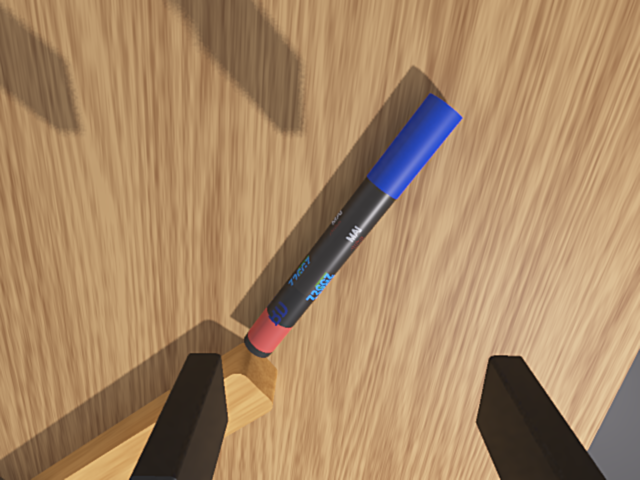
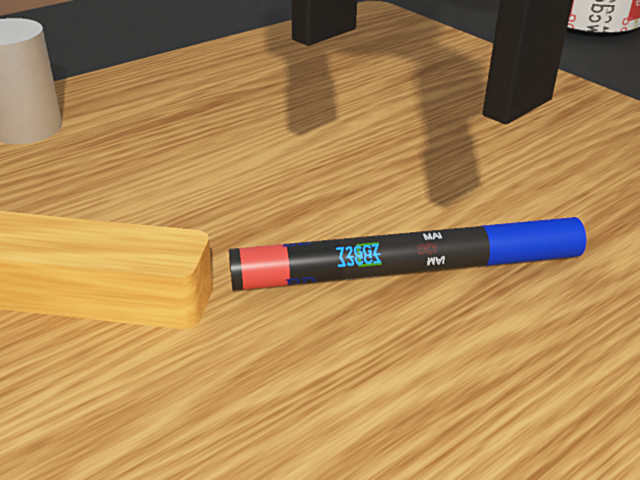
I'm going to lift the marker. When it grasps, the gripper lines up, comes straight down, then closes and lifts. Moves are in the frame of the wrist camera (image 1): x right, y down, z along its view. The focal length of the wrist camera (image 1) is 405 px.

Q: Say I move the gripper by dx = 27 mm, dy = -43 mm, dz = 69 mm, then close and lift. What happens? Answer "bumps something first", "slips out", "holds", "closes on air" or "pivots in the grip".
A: bumps something first
